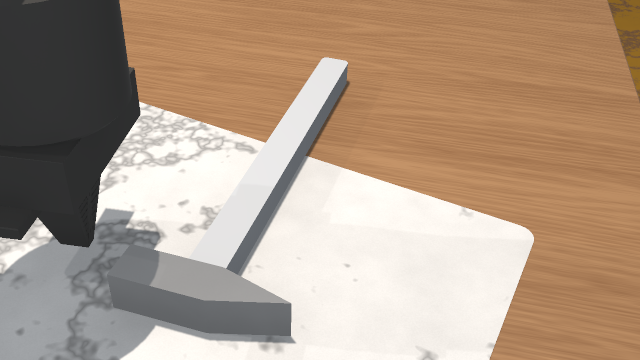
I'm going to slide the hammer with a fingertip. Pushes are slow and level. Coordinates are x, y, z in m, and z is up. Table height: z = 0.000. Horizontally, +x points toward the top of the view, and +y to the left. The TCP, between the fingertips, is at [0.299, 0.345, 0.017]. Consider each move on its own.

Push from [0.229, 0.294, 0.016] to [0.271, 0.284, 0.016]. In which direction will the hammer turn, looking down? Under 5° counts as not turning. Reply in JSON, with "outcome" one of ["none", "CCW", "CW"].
{"outcome": "none"}

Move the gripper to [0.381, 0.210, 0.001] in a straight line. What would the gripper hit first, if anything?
The hammer

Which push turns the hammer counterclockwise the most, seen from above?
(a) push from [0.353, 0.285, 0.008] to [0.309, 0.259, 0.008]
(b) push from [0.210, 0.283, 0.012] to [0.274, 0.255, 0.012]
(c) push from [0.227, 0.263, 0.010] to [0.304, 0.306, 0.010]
(b)
